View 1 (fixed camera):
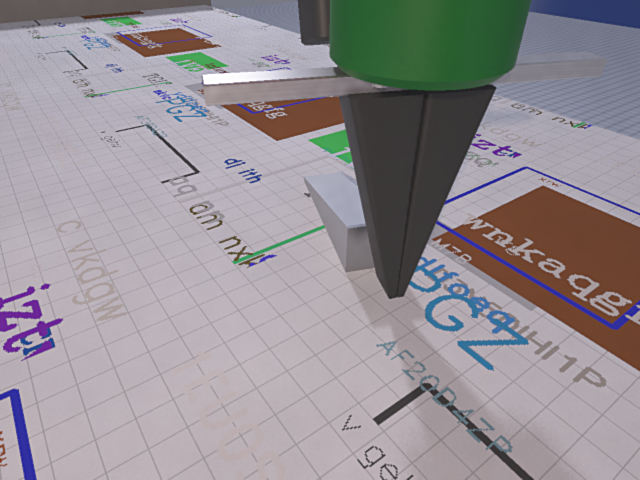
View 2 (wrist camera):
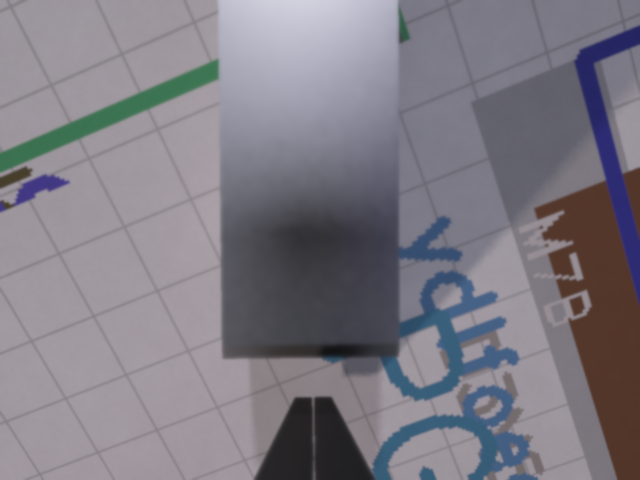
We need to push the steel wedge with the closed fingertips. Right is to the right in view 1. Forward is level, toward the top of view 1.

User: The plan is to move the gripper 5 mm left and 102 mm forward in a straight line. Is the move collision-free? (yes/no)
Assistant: no
